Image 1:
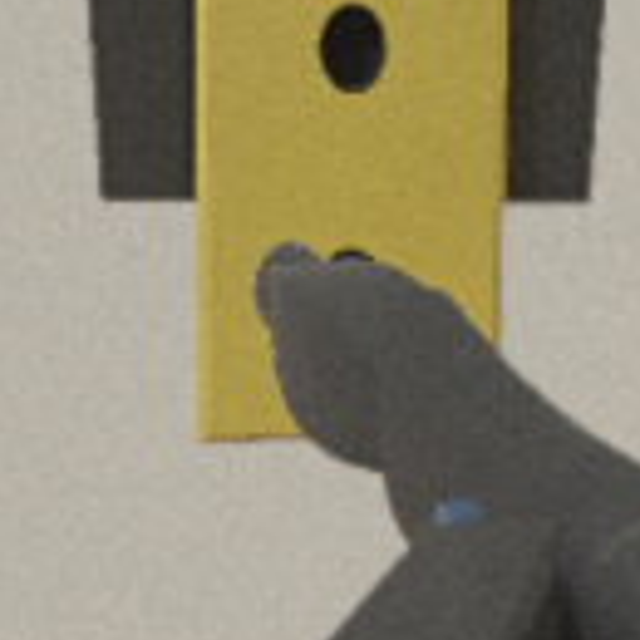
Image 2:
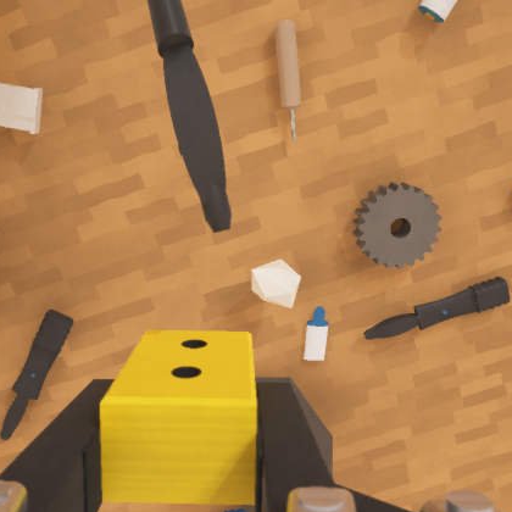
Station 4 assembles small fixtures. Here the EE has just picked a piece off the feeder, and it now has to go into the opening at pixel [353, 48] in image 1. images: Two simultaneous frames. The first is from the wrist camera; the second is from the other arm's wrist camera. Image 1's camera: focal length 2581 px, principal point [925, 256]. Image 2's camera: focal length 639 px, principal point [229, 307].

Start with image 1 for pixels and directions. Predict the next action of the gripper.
Tilt the piece's rear end 15° left and 4° up in the image, pivoting on its tip. Twist it 3° clockwise, as seen from its rear end. Shift the piece 6 mm right and 13 mm up in the image. Then slide it straight in.
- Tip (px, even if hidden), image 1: [280, 280]
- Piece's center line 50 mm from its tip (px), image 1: [549, 536]
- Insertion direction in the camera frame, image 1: [-0.24, -0.20, 0.95]
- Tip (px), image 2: [222, 231]
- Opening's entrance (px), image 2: [186, 372]
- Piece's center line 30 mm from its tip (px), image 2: [178, 58]
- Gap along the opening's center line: 22 mm
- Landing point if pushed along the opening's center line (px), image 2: [220, 352]
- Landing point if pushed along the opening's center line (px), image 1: [280, 219]
